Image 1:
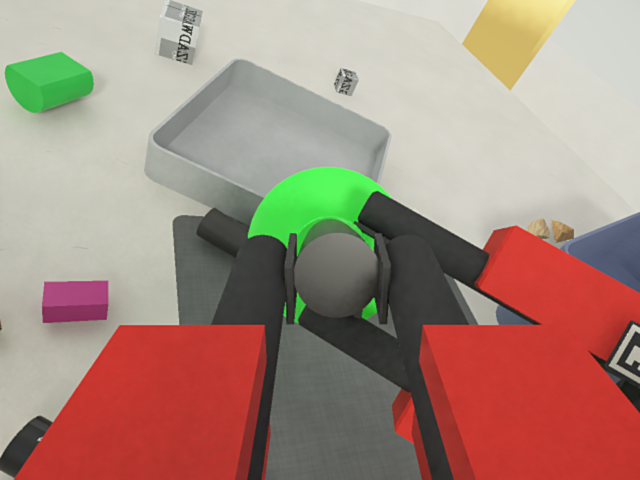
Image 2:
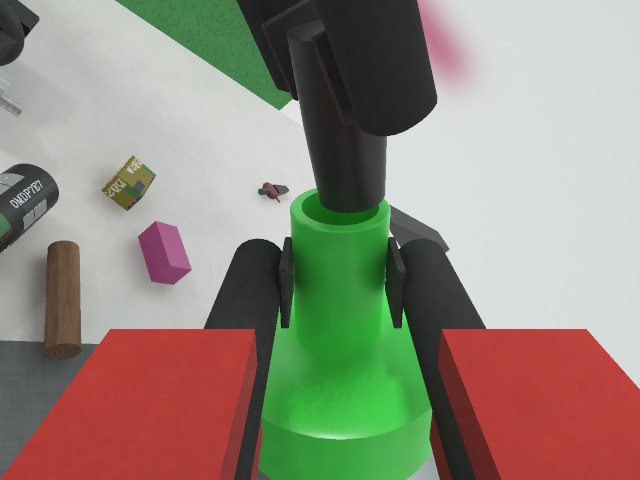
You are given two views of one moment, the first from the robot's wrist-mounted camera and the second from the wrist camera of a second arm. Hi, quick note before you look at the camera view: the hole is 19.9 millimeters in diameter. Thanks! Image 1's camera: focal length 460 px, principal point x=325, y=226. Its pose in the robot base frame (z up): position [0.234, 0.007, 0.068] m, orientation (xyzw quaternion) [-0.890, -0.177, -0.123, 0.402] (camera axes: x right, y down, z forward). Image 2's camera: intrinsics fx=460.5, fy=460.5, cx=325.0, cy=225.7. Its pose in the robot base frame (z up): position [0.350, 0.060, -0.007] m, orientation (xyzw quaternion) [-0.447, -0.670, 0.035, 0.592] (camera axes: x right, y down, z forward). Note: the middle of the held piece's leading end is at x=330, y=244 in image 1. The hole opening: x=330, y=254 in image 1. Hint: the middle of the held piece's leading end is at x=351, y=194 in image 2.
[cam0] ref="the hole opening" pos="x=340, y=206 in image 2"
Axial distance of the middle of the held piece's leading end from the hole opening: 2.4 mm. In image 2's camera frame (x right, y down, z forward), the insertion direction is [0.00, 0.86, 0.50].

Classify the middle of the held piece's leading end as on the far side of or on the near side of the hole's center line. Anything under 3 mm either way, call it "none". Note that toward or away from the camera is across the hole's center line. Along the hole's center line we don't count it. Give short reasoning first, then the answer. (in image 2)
Leading end at x=351, y=194, hole at x=340, y=206
Gap along the axis ≈ 2.4 mm
Pushed straight in, it lands at x=351, y=202
Its miss has a component of 3.3 px to the far side
Scale that way ≈ 1.79 px/mm
Offset = 3.3 / 1.79 = 1.8 mm
=> none
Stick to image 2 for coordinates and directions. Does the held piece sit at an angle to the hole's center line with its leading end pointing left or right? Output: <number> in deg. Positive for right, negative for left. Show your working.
Leading end at x=351, y=194
10 mm back along its center line: x=348, y=159
If it were straight, that would be at x=353, y=157
The difference has a component of 4.4 px left
At about 4.1 px/mm, that's 4.4 / 4.1 = 1.1 mm
Its tail end leans asin(1.1 / 10) = 6° that way, so its leading end points right
=> 6
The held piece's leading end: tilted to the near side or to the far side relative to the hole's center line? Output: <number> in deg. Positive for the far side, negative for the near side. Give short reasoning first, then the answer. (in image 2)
If it were straight, the held piece would be seen about 64° from end-on
It's seen about 59° from end-on
Its tail end leans 64 - 59 = 5° to the near side, so its leading end points to the far side
=> 5
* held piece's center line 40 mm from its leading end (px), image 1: x=337, y=275
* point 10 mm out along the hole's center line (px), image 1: x=330, y=256
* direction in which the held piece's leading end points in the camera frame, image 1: [-0.03, -0.14, 0.99]
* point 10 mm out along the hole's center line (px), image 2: x=340, y=169
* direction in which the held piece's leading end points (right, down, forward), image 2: [0.11, 0.81, 0.57]
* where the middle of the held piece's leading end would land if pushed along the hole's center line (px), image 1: x=330, y=244
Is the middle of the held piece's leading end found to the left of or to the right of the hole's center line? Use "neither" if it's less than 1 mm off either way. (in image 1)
neither
